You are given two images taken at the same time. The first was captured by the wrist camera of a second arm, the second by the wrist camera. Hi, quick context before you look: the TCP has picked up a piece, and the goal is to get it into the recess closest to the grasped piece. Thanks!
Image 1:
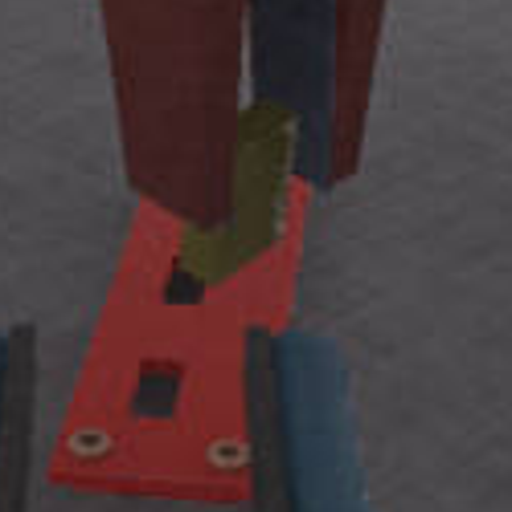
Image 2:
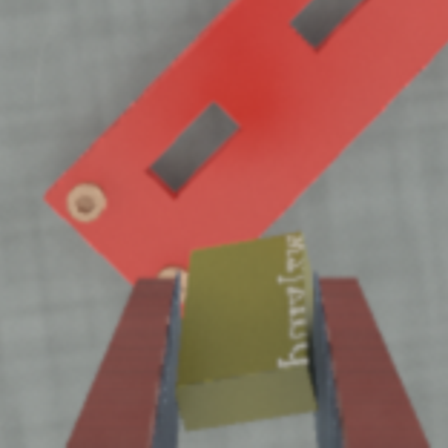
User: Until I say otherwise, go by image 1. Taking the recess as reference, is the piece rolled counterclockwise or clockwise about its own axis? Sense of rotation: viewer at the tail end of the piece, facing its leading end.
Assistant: clockwise
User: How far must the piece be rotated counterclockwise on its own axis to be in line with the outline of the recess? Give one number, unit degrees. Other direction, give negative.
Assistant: 33
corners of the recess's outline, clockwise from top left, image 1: [142, 357], [187, 361], [172, 419], [125, 415]
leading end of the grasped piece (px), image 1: [231, 253]
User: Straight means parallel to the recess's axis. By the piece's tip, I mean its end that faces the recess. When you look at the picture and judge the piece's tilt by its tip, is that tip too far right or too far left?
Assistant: The tip is too far left.
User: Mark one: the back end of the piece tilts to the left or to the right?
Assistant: right
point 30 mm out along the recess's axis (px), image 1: [157, 221]
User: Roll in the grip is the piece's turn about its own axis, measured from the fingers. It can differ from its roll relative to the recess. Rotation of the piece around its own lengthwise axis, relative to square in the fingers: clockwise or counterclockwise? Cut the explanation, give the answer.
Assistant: counterclockwise
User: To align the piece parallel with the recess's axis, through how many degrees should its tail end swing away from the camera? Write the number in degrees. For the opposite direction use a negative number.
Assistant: 11
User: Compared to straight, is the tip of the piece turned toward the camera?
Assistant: No
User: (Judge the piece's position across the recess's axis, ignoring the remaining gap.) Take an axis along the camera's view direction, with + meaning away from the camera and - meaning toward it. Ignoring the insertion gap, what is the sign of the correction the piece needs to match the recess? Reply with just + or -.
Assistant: -
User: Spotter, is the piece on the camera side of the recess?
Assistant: No
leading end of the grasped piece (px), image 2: [251, 259]
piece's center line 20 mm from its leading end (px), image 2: [246, 373]
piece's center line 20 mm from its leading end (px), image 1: [244, 148]
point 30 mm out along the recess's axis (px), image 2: [185, 238]
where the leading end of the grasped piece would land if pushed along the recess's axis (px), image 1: [227, 386]
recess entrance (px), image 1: [157, 387]
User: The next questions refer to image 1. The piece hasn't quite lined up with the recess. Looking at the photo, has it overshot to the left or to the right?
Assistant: It has overshot to the right.
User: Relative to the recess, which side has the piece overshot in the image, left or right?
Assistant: Right
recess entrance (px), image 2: [193, 150]
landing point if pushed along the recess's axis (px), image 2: [247, 185]
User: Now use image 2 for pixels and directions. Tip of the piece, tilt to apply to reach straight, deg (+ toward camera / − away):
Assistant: -11°
